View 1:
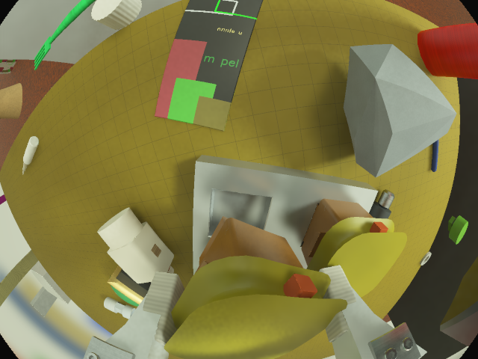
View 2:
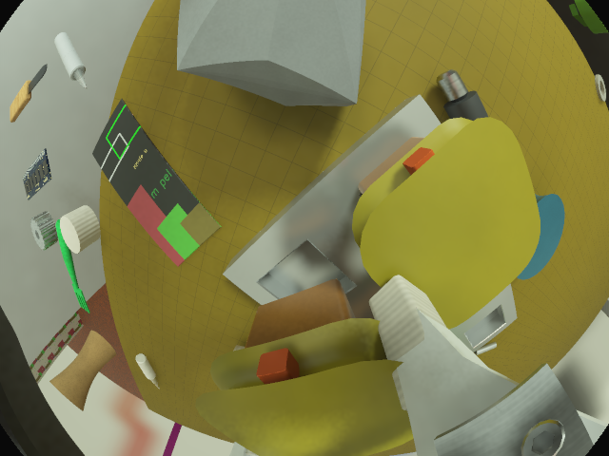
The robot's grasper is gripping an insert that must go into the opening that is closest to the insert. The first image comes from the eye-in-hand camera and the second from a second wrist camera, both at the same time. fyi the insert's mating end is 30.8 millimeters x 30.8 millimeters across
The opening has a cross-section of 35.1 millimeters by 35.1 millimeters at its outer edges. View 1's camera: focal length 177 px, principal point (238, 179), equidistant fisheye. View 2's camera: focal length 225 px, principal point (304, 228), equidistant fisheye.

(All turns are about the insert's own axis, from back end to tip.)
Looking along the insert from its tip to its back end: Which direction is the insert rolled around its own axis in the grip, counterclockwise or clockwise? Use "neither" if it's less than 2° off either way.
counterclockwise
